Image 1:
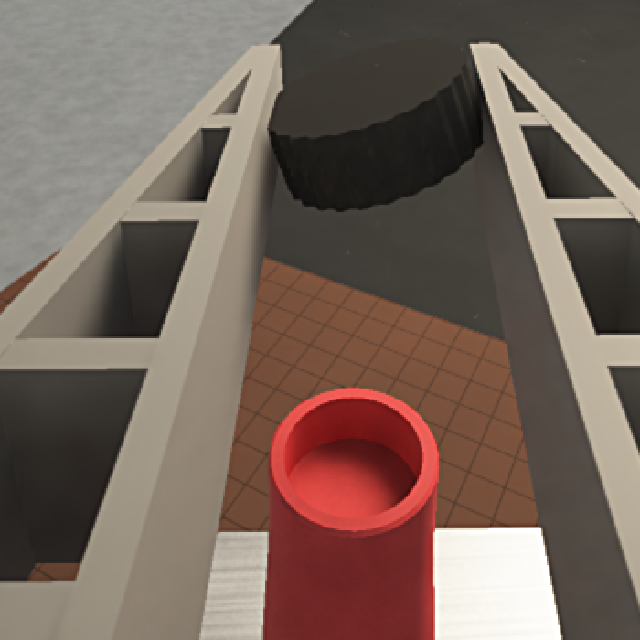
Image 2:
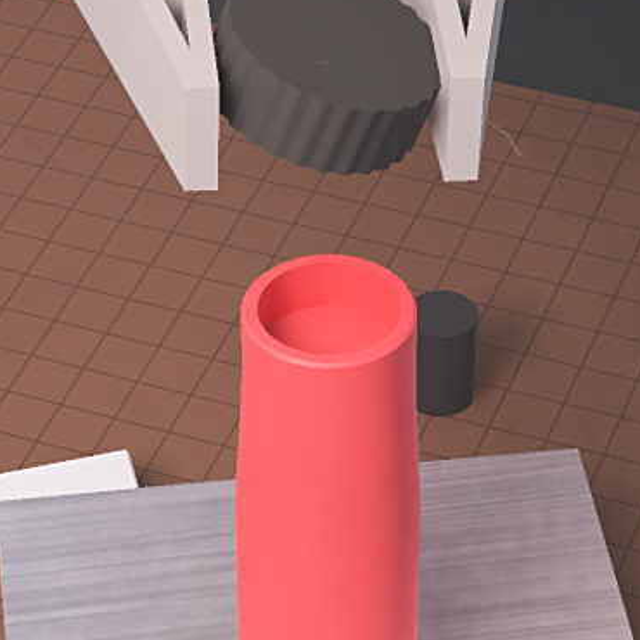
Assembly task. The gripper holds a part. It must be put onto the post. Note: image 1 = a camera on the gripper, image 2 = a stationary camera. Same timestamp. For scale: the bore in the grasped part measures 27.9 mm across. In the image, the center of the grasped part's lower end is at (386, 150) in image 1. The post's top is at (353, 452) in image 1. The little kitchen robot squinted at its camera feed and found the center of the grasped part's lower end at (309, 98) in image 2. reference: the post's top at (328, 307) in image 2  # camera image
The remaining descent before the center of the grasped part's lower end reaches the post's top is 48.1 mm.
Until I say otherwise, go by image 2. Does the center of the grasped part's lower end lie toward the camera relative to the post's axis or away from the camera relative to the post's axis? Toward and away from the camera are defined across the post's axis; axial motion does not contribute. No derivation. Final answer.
toward
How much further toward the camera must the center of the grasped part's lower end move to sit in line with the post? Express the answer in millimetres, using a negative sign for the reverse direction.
-11.2
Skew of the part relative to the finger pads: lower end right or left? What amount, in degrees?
left, 17°
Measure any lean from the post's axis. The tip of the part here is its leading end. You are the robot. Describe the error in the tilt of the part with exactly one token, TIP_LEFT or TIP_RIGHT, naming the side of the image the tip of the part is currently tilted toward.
TIP_LEFT
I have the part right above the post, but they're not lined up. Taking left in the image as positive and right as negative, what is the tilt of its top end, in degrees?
-19°
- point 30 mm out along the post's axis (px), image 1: (357, 295)
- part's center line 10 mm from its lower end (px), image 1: (367, 92)
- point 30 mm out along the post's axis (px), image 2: (329, 152)
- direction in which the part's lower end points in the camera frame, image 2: [-0.29, 0.68, 0.67]
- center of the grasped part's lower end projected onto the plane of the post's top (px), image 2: (309, 355)
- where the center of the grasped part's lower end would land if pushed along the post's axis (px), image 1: (378, 398)
